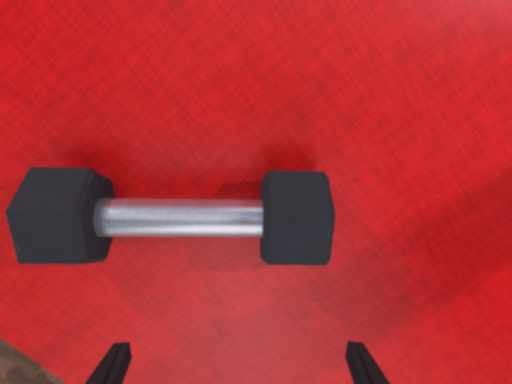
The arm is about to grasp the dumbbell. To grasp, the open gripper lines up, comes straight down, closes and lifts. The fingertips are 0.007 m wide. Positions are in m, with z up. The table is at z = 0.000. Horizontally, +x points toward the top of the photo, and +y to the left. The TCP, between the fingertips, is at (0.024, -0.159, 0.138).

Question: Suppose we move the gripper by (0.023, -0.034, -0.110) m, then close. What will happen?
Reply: It slips out of the fingers as they lift.

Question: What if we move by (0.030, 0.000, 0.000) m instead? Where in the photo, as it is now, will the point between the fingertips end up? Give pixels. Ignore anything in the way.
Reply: (238, 273)

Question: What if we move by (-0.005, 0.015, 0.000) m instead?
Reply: (194, 361)
